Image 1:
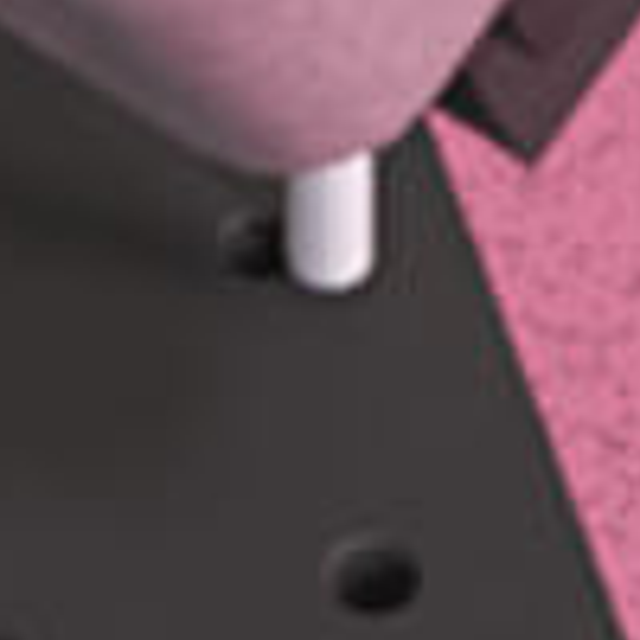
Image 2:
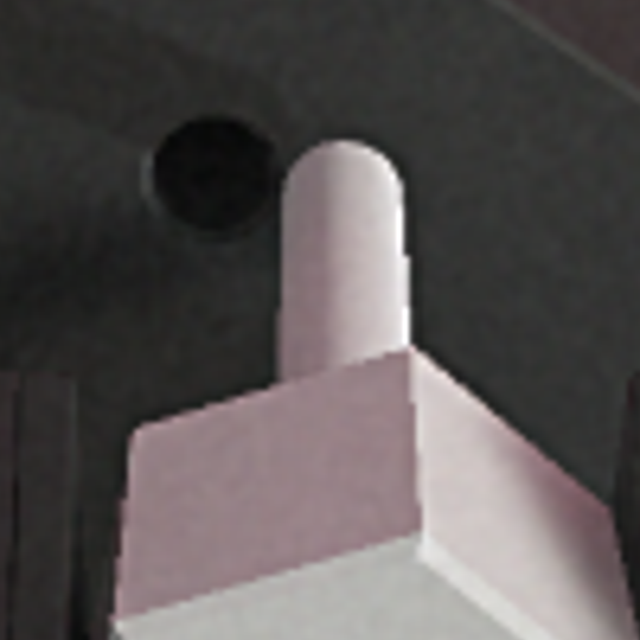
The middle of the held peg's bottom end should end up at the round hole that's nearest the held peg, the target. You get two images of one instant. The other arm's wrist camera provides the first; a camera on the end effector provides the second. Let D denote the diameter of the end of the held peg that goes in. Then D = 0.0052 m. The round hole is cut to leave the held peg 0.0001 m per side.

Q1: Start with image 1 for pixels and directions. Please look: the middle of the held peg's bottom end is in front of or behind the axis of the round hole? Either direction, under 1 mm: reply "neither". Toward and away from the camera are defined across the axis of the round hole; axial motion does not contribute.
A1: In front

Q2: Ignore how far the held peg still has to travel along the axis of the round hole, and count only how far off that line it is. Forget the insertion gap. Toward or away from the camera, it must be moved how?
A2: Away from the camera

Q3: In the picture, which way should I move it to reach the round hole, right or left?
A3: left

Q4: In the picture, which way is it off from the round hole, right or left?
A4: right

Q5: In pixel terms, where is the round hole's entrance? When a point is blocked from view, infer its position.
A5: [261, 245]

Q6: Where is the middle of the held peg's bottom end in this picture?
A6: [328, 260]

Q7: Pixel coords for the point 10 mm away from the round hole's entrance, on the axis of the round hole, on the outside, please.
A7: [257, 145]

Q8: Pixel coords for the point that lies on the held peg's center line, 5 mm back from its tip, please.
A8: [328, 208]

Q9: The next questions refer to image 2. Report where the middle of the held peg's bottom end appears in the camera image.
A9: [341, 194]

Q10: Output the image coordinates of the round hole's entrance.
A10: [212, 178]

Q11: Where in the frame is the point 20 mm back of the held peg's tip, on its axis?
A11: [345, 380]

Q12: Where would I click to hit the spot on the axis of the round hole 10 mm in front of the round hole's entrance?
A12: [209, 271]

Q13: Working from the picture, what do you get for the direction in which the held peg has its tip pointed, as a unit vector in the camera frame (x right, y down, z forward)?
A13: [0.03, -0.38, 0.92]

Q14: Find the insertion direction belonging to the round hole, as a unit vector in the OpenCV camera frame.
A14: [0.01, -0.42, 0.91]

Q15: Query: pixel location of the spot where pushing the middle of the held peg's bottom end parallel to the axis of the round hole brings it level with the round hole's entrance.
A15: [340, 172]

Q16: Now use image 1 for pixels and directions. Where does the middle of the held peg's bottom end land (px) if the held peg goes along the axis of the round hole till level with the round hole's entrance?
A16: [329, 284]

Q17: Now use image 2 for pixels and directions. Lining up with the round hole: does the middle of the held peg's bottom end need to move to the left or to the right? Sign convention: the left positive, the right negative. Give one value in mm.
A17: +5.7

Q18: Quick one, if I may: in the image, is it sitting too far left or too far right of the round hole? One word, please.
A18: right
